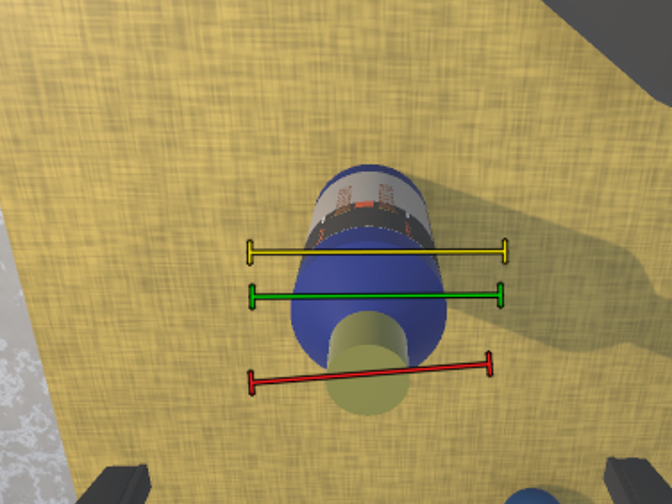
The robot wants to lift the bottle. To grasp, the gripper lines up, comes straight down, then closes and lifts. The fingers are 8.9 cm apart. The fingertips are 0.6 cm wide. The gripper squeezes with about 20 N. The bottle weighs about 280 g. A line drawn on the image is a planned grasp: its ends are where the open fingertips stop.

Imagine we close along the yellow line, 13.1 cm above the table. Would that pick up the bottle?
No.
